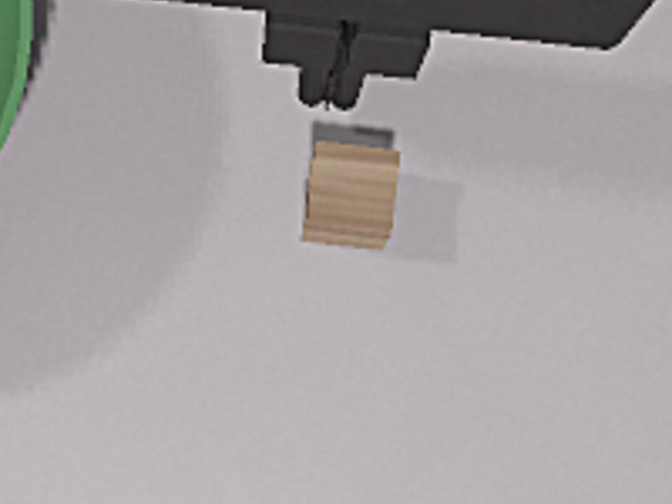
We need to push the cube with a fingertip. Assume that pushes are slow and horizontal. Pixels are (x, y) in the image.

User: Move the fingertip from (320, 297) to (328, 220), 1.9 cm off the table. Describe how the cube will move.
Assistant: It slides, and turns clockwise by about 5° (seen from above).
